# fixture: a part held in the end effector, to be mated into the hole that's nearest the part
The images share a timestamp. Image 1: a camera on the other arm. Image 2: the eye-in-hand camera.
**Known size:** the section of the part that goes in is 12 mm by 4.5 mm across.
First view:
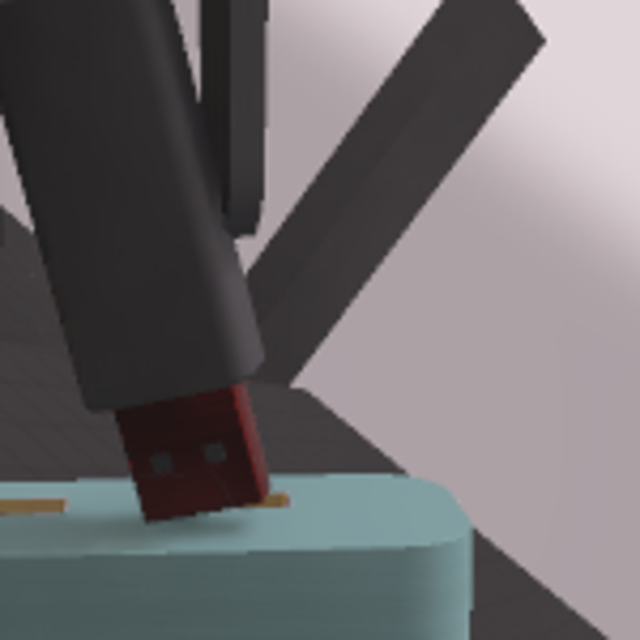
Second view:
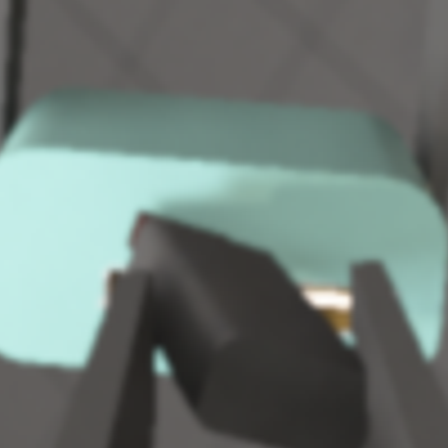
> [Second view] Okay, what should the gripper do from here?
Swing the part's tail end 13° left, pivoting on its leading end. Turn it 15° counterclockwise, as seen from its tail end. Move the part 1.5 mm left and 7.4 mm away from the camera. Then push it straight in.

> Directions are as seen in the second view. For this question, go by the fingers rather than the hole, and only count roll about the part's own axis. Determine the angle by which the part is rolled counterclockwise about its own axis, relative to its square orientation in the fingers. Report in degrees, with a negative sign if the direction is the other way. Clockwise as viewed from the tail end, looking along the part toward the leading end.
-23

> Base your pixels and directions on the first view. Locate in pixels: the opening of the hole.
[225, 501]

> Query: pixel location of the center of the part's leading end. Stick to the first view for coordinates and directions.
[208, 506]

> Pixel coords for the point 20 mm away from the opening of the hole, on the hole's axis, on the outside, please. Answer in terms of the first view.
[221, 304]

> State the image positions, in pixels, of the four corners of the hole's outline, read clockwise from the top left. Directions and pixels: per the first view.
[161, 496], [286, 492], [290, 506], [161, 510]

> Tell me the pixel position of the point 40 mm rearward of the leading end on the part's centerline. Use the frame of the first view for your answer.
[96, 92]

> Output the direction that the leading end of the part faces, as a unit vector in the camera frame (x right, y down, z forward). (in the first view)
[0.26, 0.94, 0.22]

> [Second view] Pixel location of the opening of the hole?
[158, 294]

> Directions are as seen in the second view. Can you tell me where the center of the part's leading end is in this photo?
[178, 239]

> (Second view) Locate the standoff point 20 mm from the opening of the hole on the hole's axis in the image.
[149, 353]

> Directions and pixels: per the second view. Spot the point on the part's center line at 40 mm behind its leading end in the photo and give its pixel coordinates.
[263, 362]

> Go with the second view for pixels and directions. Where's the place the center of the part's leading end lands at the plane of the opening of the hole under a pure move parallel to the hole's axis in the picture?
[178, 236]

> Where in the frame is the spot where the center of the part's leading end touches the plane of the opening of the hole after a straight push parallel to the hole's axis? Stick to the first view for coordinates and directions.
[209, 522]

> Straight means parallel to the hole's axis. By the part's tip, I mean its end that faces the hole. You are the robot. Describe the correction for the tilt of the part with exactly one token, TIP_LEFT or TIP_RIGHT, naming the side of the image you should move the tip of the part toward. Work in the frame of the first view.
TIP_LEFT

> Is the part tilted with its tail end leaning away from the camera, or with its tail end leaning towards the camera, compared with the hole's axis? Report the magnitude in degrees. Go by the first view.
towards, 1°
